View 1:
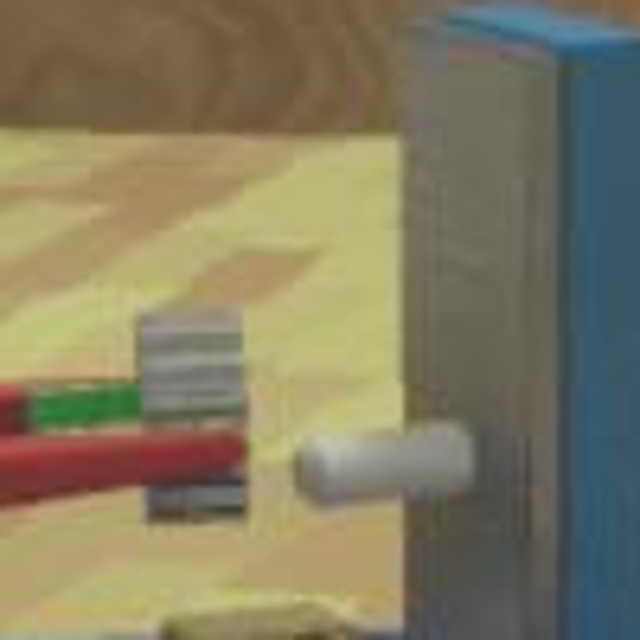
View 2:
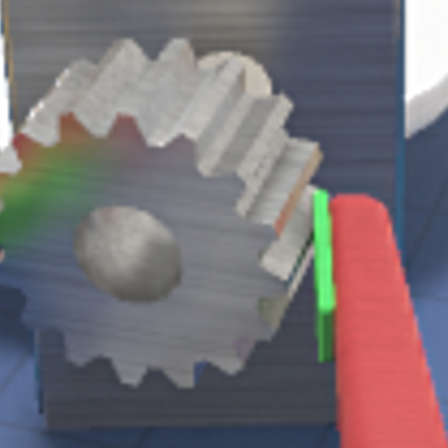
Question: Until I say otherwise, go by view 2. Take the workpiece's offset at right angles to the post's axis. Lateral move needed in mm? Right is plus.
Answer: 4.7 mm

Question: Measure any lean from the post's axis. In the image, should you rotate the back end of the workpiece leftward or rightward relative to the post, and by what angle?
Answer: Rightward, 17°

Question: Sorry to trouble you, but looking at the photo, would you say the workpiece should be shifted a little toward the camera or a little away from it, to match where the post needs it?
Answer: away
